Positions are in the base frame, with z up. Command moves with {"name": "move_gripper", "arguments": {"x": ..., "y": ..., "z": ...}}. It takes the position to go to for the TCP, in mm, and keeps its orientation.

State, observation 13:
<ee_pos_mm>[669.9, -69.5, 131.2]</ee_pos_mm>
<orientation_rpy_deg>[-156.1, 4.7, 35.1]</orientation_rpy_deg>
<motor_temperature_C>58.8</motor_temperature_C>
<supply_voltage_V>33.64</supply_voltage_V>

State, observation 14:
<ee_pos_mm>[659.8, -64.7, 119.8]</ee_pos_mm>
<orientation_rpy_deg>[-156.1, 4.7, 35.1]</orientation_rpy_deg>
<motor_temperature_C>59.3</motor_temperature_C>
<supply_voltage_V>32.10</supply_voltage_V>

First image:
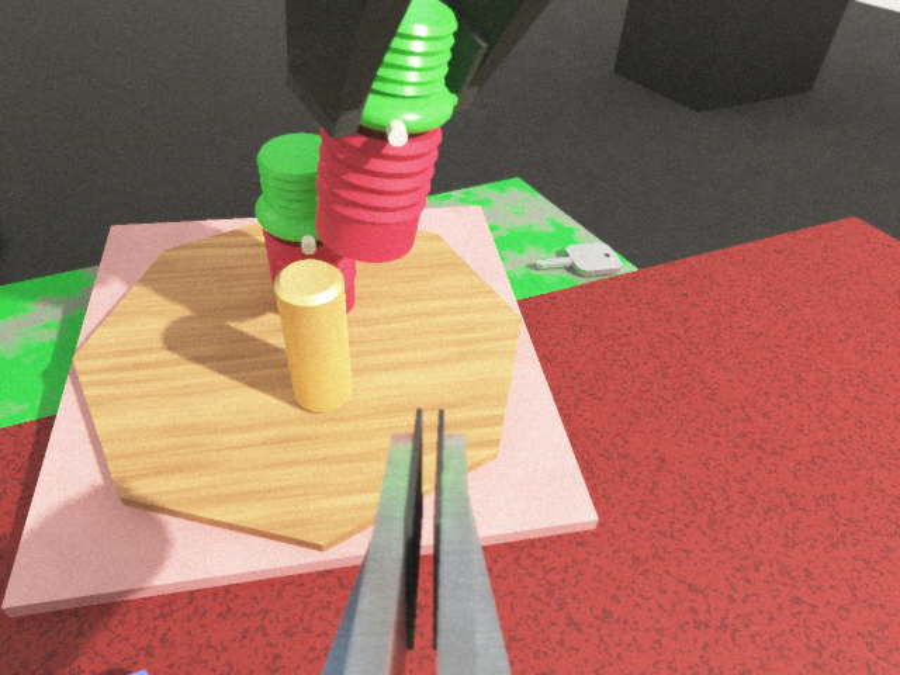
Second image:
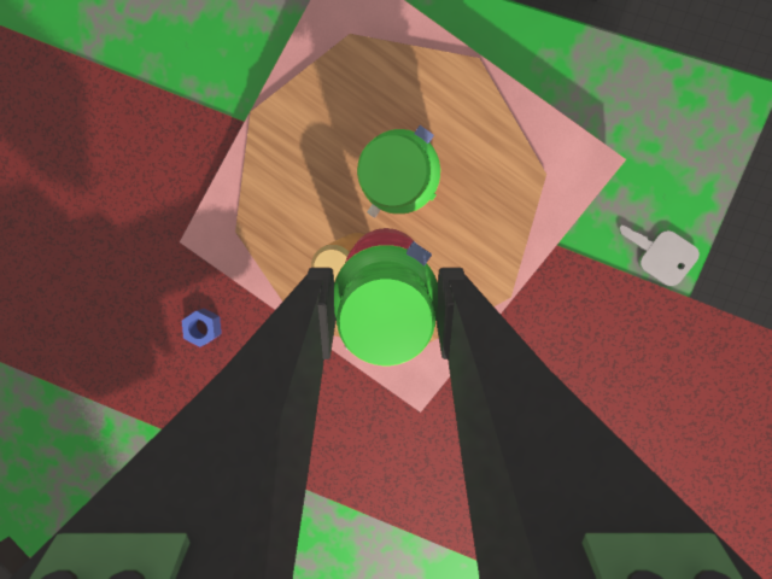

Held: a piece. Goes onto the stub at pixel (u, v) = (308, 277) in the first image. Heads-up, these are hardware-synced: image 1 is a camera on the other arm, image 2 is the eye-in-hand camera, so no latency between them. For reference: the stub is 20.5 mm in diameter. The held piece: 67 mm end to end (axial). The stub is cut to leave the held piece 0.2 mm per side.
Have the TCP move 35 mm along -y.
{"name": "move_gripper", "arguments": {"x": 659.8, "y": -99.7, "z": 119.8}}
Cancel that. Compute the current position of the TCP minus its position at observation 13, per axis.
[-10.1, 4.8, -11.4]
